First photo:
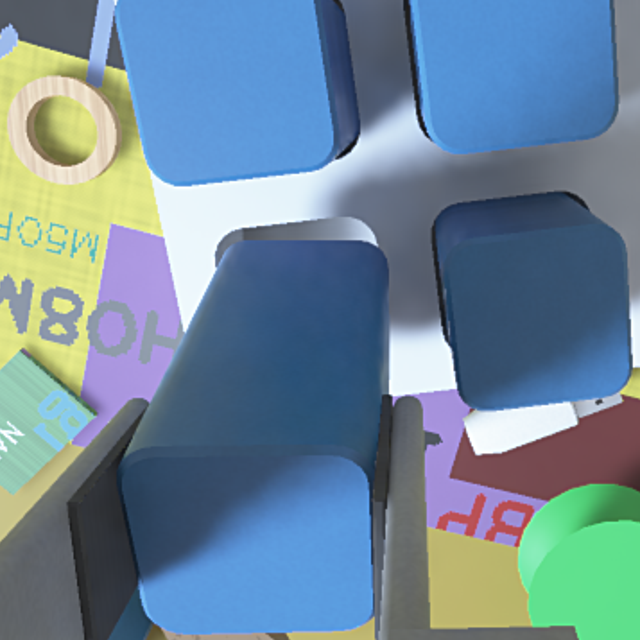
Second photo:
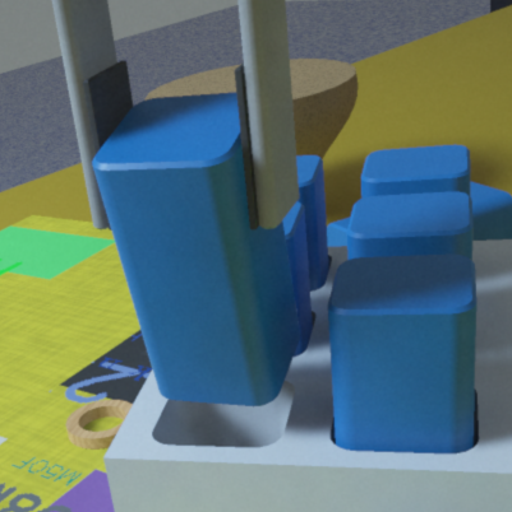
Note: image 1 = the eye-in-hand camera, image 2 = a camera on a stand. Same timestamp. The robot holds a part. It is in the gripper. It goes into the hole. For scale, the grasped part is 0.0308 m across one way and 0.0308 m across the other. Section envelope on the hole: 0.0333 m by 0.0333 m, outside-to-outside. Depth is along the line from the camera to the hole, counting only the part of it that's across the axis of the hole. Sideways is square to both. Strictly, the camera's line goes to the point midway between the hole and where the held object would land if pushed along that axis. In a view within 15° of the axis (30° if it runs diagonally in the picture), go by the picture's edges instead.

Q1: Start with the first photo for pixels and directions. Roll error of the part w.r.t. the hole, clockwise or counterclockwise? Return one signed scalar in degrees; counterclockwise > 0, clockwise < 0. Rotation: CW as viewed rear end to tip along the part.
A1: -6.8
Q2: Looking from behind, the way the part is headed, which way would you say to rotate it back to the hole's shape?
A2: Counterclockwise.
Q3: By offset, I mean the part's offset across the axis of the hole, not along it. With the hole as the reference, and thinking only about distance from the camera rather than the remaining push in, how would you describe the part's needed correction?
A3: Further from the camera
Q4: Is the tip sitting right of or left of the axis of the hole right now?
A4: right
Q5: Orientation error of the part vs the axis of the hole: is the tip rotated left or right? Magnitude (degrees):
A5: left, 5.3°
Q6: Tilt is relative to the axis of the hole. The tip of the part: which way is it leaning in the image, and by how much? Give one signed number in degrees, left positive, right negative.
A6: 5.3°
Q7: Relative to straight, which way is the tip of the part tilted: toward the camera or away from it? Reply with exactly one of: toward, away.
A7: toward
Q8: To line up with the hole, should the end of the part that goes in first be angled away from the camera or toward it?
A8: away
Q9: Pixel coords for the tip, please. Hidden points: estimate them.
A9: (309, 312)
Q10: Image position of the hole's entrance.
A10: (304, 301)
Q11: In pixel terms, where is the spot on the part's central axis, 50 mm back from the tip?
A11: (271, 476)
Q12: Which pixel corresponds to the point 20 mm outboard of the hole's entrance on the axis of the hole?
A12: (290, 328)
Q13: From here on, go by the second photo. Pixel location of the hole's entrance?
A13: (224, 410)
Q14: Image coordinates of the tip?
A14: (230, 364)
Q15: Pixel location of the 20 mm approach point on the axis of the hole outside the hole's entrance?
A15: (216, 341)
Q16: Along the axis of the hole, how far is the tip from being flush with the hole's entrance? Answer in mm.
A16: 13.2 mm
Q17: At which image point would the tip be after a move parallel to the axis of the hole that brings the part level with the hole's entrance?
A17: (236, 409)
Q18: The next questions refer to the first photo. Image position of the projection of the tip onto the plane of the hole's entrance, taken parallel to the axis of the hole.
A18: (316, 296)
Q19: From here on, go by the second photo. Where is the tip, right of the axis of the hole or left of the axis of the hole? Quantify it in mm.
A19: right, 2.9 mm
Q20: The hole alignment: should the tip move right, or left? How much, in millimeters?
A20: left, 2.9 mm
